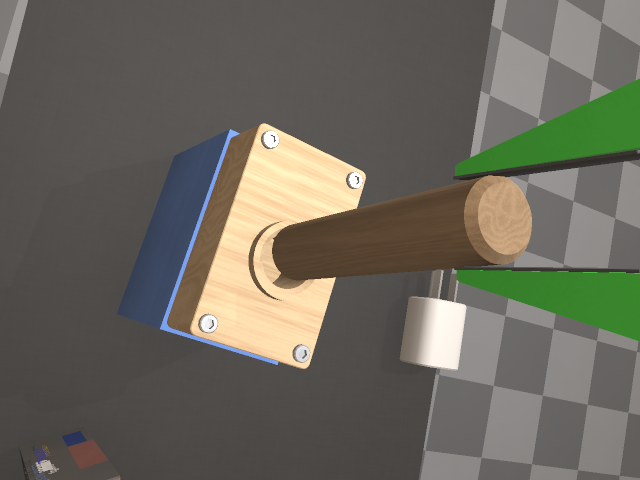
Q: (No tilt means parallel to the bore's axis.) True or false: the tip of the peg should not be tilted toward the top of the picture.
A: False
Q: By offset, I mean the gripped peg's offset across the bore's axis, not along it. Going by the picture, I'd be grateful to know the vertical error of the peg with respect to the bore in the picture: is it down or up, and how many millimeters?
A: Up, 3 mm
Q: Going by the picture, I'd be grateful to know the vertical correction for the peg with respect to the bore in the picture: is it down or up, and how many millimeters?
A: Down, 3 mm
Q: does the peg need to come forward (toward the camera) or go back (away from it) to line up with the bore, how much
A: back, 6 mm
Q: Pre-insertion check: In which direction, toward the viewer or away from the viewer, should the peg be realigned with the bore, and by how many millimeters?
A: Away from the viewer, 6 mm
